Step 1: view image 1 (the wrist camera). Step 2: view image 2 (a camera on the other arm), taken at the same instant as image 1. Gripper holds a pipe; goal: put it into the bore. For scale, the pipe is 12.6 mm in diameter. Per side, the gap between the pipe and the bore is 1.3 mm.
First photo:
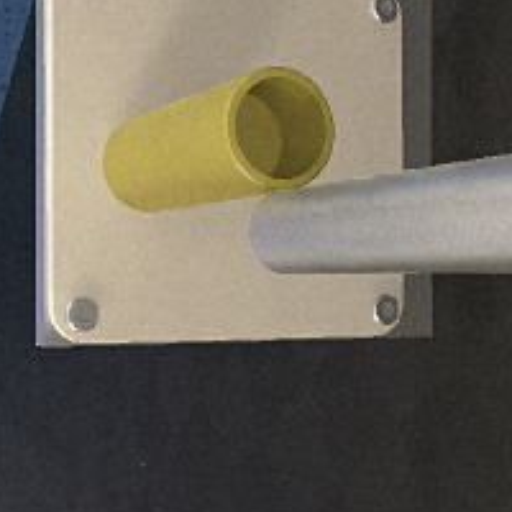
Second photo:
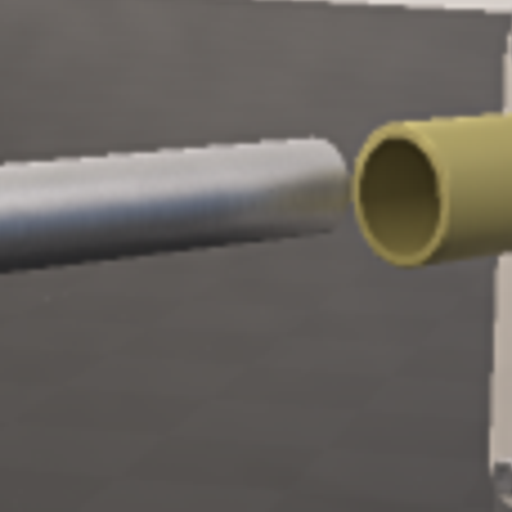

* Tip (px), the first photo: [286, 232]
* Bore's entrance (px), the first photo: [281, 128]
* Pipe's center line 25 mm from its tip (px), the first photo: [378, 224]
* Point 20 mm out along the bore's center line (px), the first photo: [352, 109]
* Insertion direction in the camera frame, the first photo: [-0.43, 0.00, 0.90]
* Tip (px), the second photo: [317, 186]
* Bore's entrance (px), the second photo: [399, 196]
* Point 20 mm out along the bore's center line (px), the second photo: [282, 210]
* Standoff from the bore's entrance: 0.2 mm
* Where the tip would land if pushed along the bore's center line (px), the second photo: [318, 186]
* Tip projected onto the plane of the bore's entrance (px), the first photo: [286, 232]
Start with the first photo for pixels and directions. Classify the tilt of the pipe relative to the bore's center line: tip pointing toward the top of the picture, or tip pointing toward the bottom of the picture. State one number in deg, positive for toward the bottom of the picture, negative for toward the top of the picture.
0
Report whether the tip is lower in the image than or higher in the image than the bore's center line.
Lower
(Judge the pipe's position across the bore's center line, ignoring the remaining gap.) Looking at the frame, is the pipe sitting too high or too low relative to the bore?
Too low
